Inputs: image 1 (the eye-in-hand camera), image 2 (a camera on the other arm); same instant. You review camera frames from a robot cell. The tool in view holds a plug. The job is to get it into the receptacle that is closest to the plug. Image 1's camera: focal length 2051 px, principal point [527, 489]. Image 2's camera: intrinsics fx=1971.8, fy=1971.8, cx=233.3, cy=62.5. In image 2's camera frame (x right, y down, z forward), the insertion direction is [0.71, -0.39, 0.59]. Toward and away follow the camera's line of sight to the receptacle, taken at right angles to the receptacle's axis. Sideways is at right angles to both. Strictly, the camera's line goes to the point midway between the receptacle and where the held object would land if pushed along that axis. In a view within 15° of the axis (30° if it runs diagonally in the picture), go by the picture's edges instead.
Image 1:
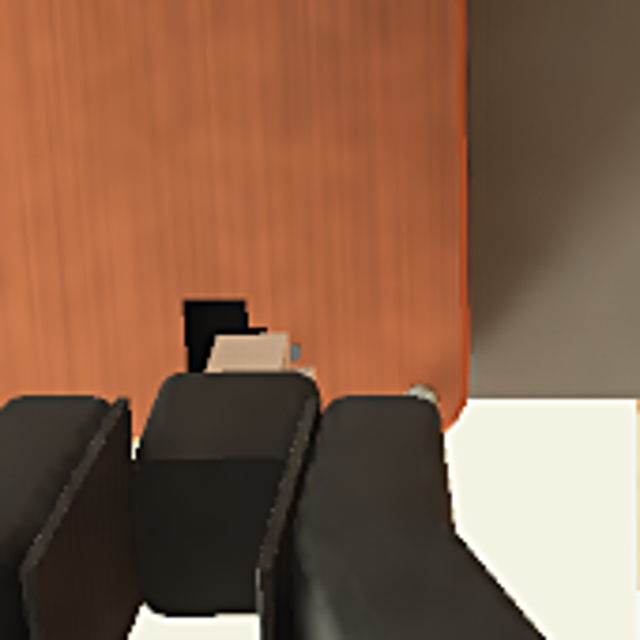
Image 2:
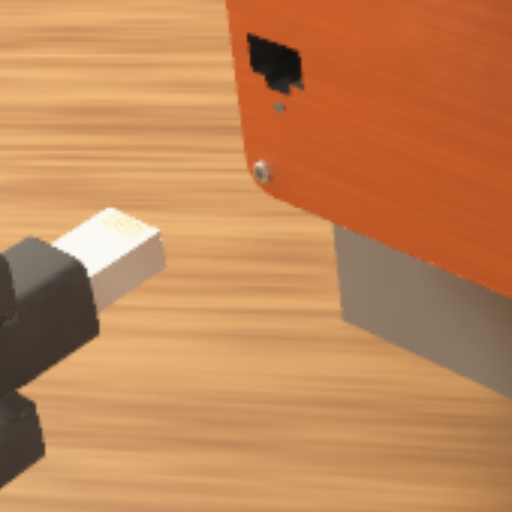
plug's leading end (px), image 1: [256, 392]
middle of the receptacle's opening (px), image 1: [217, 351]
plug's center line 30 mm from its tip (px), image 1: [226, 511]
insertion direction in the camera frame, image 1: [0.00, -0.37, 0.93]
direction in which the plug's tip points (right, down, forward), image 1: [-0.04, -0.37, 0.93]
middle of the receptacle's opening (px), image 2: [275, 61]
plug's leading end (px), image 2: [139, 236]
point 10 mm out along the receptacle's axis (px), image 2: [232, 85]
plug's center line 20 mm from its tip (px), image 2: [39, 301]
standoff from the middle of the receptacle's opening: 0.0403 m
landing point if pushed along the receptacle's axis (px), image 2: [319, 127]
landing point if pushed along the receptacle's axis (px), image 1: [300, 276]
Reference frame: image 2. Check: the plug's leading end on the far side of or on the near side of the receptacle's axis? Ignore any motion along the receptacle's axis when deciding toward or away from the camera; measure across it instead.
near side
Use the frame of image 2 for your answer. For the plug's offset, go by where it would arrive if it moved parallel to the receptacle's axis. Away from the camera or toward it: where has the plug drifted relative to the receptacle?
Toward it
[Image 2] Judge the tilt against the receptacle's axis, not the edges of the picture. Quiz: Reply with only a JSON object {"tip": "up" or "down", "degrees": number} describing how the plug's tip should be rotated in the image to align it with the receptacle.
{"tip": "down", "degrees": 2}
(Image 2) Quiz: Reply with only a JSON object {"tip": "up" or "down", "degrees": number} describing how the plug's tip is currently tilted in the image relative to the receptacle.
{"tip": "up", "degrees": 2}
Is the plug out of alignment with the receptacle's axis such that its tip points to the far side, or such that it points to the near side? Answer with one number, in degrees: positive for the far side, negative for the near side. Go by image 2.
-1
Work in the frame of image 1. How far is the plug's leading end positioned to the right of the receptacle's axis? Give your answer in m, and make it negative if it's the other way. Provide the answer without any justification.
+0.0053
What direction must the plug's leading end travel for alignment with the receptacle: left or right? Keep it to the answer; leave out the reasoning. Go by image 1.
left
